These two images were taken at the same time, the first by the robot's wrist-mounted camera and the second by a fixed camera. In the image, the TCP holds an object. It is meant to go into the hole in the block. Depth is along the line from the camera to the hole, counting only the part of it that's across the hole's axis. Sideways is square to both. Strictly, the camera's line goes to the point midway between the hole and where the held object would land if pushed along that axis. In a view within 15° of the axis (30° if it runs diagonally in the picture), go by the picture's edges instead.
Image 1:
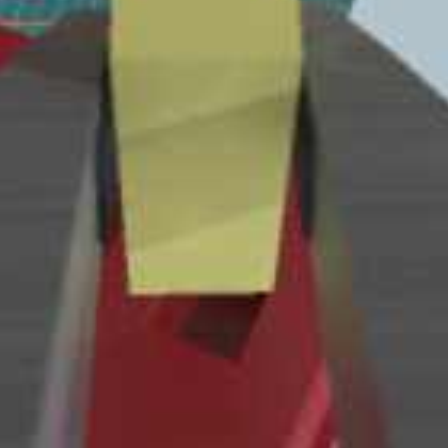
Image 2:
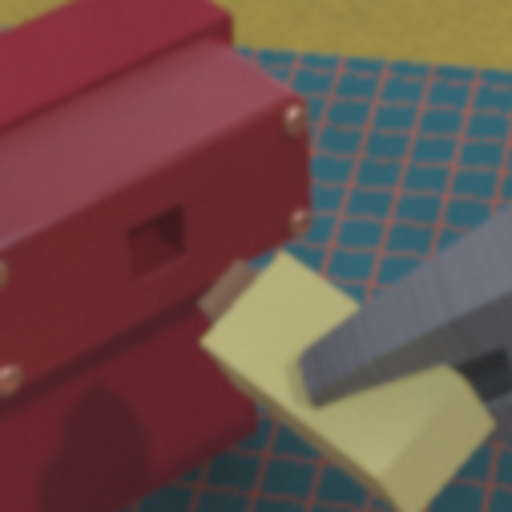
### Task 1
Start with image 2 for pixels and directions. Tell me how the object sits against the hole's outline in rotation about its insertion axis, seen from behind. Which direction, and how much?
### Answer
Counterclockwise, 26 degrees

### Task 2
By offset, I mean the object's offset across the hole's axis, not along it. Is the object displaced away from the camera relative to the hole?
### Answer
Yes
